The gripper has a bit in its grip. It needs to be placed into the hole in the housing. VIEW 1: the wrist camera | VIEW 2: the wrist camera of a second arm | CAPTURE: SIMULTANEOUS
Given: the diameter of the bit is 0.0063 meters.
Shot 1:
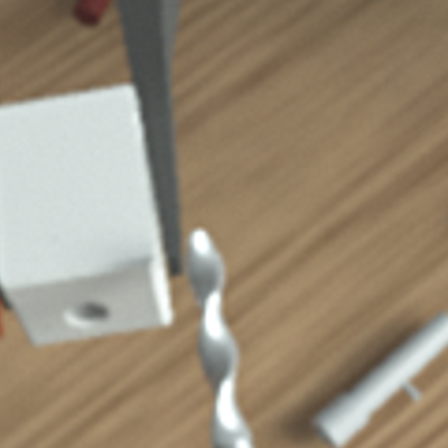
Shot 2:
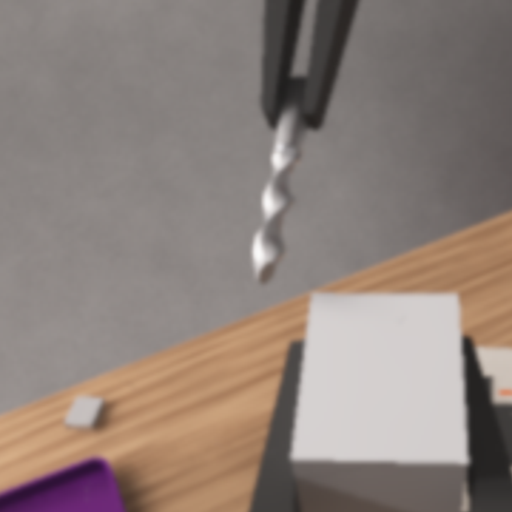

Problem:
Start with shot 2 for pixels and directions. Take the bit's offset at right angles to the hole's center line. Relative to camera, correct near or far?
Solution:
Far

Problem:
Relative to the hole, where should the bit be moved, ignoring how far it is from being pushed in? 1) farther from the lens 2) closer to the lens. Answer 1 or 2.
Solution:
1

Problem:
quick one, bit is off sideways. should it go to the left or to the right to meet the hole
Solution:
to the right

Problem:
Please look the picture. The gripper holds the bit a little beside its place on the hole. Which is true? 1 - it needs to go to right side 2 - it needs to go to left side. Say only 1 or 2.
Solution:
1

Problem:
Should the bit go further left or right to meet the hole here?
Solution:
right
